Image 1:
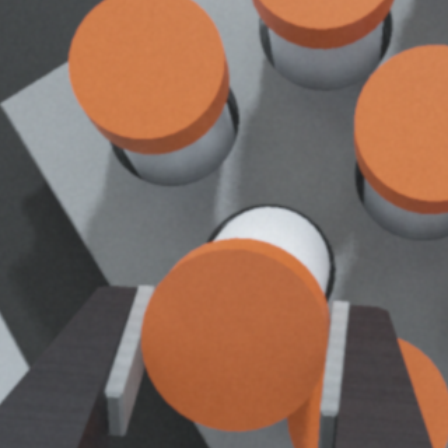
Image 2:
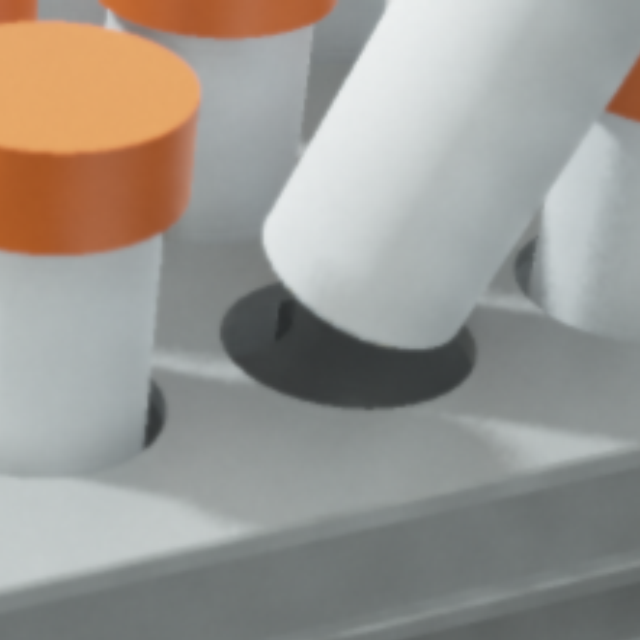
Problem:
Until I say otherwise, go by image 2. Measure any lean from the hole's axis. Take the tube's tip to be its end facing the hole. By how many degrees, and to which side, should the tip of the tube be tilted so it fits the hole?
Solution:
20.8° to the right
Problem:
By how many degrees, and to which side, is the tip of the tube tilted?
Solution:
20.8° to the left
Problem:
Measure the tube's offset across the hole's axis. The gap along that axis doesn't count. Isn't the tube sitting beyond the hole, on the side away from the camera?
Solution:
Yes
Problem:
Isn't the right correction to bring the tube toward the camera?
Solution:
Yes
